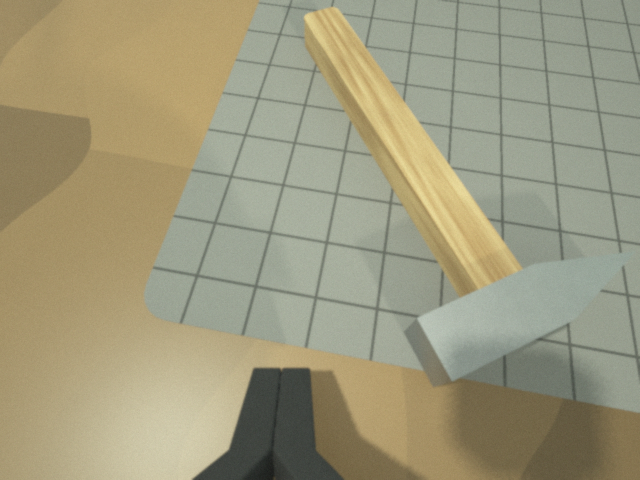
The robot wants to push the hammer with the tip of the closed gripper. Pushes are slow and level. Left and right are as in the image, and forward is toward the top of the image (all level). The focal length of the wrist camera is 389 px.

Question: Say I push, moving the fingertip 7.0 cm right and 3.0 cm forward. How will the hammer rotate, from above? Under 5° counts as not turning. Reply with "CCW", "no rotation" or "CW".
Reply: no rotation

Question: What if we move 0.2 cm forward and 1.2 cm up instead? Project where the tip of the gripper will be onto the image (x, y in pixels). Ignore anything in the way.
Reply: (279, 374)
